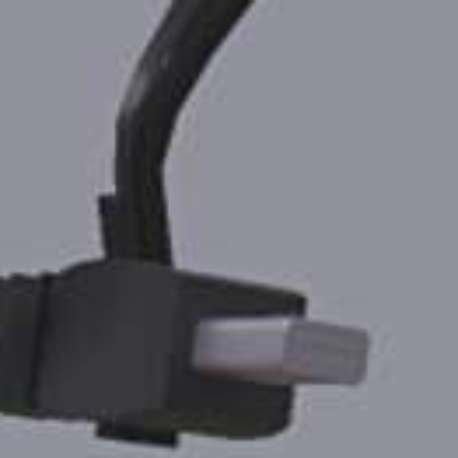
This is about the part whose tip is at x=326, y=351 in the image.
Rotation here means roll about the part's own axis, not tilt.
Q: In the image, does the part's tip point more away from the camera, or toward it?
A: Toward
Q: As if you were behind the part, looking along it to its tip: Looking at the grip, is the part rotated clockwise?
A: No
